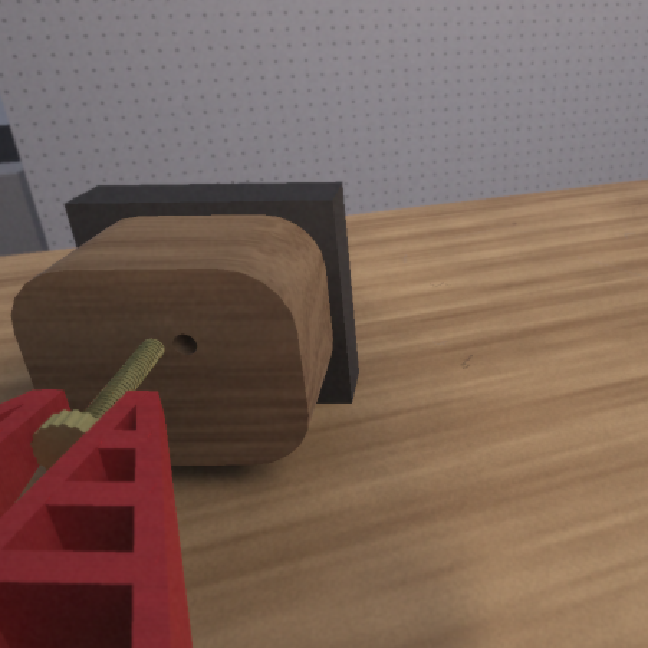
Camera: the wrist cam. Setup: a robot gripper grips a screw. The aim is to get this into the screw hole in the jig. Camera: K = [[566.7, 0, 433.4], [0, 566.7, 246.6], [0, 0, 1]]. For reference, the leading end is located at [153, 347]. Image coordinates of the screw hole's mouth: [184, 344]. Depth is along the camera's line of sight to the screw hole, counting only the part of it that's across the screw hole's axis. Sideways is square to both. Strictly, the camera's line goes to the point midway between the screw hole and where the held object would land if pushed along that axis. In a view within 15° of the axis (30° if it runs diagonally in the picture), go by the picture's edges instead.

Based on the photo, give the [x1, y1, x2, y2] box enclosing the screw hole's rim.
[172, 334, 197, 354]
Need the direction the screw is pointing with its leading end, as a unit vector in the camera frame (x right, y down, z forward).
[0.00, -0.39, 0.92]
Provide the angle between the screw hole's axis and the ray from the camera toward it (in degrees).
40 degrees
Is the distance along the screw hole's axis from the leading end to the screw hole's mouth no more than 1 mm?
no
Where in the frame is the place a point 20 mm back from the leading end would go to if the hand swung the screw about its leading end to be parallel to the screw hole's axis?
[86, 428]
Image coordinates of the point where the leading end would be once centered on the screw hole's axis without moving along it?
[177, 354]
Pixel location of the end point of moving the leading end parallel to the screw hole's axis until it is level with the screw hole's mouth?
[161, 337]
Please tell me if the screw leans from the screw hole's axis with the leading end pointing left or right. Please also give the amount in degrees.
0 degrees
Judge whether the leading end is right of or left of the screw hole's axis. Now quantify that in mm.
left, 3.8 mm
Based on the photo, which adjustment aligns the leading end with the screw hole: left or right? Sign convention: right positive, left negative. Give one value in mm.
3.8
